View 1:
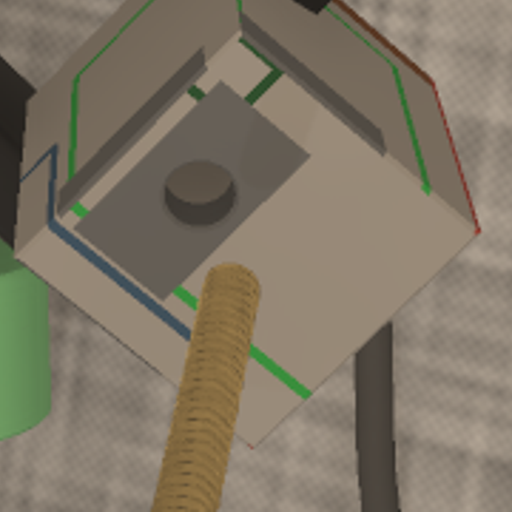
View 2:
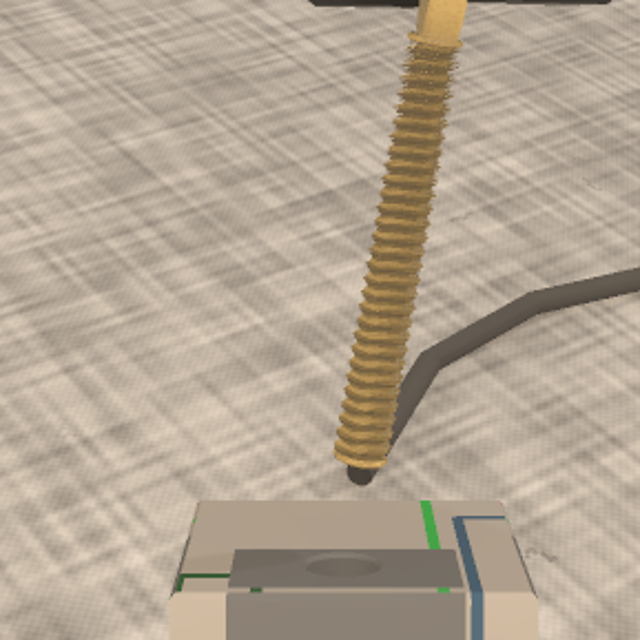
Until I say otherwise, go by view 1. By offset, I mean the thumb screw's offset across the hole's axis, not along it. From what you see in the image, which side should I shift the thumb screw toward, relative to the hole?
The left
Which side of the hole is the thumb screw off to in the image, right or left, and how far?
Right, 2 mm
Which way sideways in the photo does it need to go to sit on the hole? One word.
left
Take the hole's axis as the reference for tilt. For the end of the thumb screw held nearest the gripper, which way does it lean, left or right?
left
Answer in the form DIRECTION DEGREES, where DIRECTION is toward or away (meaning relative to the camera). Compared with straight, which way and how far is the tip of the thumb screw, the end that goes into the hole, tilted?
toward 4
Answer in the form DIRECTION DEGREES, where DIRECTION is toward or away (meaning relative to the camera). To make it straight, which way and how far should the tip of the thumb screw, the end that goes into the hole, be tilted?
away 4
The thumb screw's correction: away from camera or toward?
Toward the camera.
